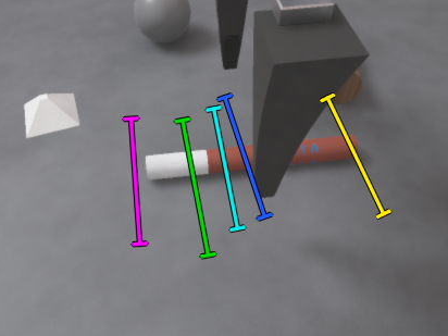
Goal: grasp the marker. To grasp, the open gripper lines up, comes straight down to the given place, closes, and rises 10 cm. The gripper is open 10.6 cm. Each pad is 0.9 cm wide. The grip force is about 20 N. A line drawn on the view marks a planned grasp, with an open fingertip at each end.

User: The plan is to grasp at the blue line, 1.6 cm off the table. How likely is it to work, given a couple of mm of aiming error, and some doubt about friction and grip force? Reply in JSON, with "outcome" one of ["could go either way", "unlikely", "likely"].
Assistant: {"outcome": "unlikely"}
